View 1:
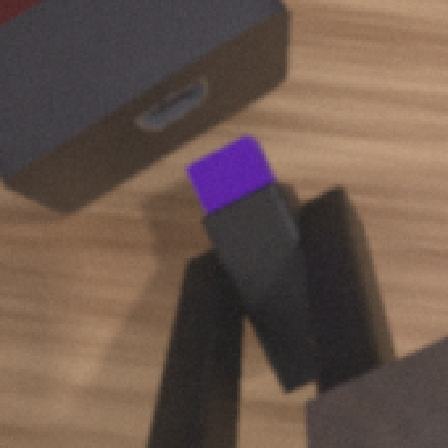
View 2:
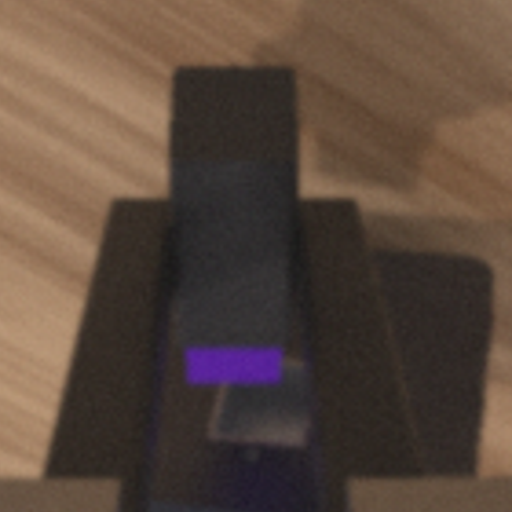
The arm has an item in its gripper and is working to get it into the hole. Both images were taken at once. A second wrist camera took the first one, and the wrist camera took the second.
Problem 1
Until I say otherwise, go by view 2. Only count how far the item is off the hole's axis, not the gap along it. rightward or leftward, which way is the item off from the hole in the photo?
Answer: leftward

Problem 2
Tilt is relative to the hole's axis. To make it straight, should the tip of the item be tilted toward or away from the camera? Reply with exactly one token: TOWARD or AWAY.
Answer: TOWARD

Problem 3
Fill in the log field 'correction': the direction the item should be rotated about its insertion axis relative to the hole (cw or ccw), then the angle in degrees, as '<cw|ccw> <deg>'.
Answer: cw 12.0

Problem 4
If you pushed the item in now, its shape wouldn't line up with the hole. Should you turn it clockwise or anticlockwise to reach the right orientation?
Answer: Turn it clockwise.

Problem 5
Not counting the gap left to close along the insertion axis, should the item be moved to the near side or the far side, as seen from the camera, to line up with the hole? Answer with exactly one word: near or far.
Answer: near

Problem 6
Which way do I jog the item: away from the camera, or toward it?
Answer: toward

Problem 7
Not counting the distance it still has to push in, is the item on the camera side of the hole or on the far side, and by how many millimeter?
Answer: On the far side, 1 mm.

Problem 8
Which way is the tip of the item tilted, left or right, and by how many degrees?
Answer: Left, 6.2 degrees
